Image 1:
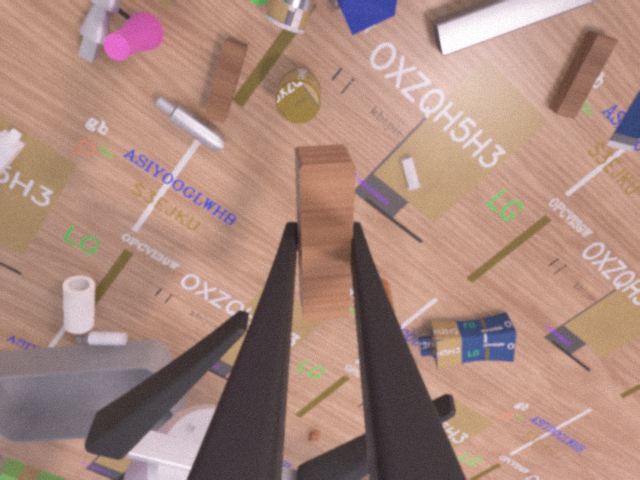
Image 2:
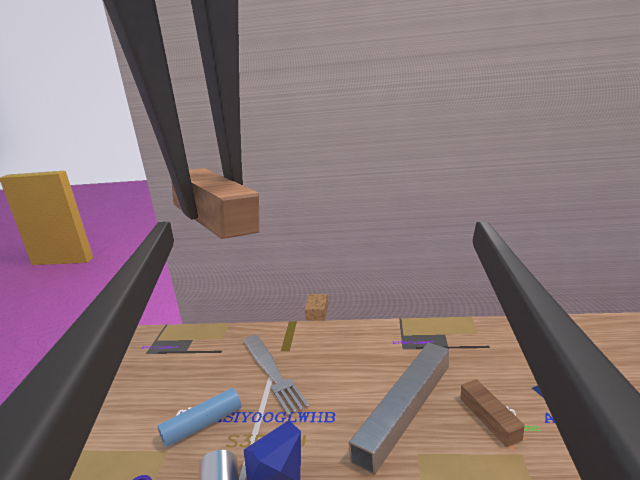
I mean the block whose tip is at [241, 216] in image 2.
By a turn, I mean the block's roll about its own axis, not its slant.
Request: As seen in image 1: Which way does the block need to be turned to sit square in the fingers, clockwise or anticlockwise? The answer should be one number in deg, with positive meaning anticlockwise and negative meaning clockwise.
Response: -8

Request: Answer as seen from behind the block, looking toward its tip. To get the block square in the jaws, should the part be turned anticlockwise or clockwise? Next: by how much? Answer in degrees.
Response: 8° clockwise

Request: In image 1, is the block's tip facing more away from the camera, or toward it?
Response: away

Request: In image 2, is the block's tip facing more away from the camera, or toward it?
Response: toward
